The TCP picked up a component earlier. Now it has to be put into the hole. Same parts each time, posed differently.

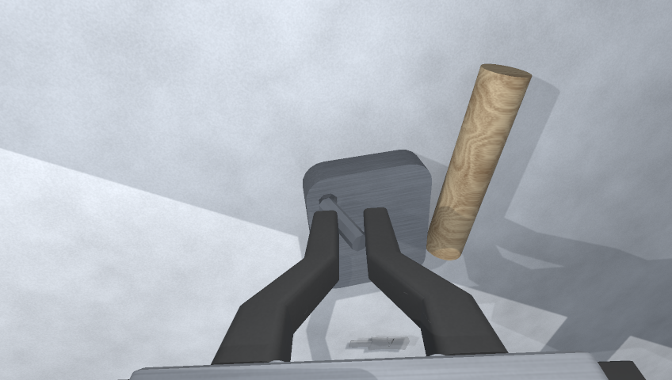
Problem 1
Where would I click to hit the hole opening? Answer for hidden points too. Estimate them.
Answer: (328, 201)
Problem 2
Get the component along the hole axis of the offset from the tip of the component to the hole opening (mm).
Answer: 5.9

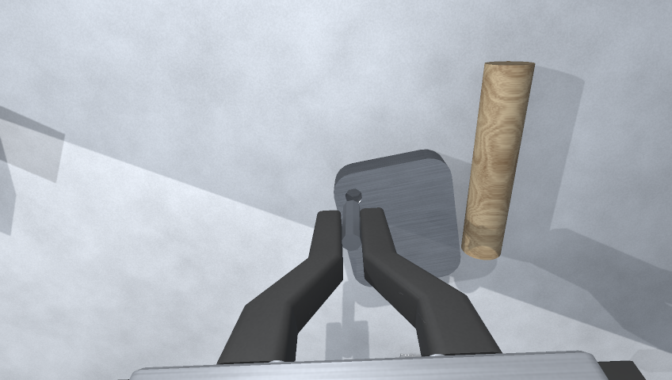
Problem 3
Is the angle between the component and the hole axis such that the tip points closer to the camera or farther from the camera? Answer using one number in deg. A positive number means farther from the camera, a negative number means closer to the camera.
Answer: 0
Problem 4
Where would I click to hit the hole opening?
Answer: (353, 196)
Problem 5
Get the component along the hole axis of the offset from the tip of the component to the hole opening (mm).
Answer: 24.0
